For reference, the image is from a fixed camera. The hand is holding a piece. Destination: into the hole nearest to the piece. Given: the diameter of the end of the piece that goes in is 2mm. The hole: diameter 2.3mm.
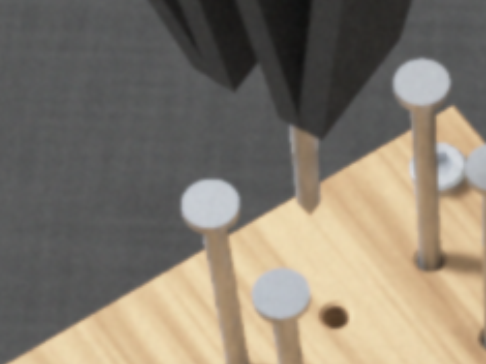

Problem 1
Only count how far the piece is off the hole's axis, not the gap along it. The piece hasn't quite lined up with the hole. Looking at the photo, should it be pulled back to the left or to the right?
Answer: It should be pulled back to the right.

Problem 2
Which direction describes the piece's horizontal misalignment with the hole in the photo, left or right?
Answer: Left

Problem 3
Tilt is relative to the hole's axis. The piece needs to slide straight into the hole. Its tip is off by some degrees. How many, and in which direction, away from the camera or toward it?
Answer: 9 degrees, away from the camera.

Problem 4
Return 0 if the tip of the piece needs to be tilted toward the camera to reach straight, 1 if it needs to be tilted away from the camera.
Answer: 0

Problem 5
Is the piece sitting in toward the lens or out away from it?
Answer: out

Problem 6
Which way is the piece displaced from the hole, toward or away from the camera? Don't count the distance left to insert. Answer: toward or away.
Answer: away
